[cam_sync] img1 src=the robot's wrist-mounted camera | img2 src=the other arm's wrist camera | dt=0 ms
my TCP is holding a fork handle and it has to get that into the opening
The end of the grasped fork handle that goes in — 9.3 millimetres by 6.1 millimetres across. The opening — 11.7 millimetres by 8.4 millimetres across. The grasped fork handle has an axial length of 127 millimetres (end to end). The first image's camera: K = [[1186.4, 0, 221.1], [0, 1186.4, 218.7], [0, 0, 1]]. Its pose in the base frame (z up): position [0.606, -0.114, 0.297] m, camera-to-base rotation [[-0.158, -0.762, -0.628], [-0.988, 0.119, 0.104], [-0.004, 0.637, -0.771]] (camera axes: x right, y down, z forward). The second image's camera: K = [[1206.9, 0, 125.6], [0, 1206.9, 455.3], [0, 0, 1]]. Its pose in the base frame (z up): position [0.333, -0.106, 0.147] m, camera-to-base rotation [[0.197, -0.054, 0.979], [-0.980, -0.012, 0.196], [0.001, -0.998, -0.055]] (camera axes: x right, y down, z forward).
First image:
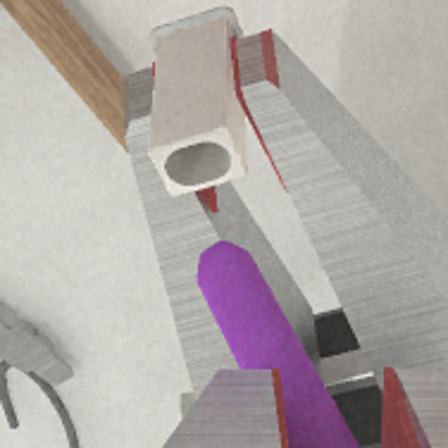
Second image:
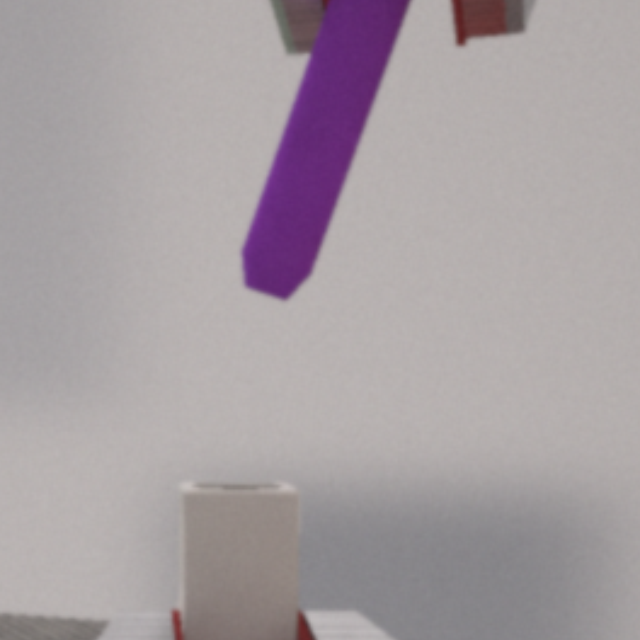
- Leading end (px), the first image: x=215, y=252
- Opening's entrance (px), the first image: x=198, y=164
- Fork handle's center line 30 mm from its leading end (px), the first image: x=290, y=393
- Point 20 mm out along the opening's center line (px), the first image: x=196, y=241
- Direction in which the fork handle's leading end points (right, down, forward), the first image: [-0.35, -0.62, 0.70]
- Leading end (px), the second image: x=265, y=293
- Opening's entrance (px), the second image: x=237, y=486
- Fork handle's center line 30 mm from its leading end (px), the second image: x=349, y=58
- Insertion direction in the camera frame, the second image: [0.00, 1.00, 0.07]
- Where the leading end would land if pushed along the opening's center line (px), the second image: x=263, y=485
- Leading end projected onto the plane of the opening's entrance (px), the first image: x=216, y=157

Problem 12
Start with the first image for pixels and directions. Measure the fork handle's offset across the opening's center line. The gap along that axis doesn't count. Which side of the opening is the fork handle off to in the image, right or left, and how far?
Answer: Right, 3.1 mm

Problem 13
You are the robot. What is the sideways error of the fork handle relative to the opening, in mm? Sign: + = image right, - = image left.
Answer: +3.1 mm

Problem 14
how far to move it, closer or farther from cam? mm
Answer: farther, 1.6 mm

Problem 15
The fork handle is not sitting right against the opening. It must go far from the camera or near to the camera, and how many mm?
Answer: Far from the camera, by 1.6 mm.

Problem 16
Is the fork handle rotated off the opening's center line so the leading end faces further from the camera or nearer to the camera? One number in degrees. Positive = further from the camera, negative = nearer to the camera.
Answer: -1

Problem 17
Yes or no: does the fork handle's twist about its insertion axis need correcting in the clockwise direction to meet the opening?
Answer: Yes

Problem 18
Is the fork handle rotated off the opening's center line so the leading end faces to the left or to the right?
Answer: Left

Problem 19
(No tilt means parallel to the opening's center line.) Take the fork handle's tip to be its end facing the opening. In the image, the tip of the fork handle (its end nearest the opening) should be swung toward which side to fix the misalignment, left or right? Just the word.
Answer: right

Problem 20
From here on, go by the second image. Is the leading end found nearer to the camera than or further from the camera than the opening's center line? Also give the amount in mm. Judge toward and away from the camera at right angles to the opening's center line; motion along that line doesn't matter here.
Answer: Further, 0.7 mm

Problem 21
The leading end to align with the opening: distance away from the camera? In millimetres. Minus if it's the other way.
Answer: -0.7
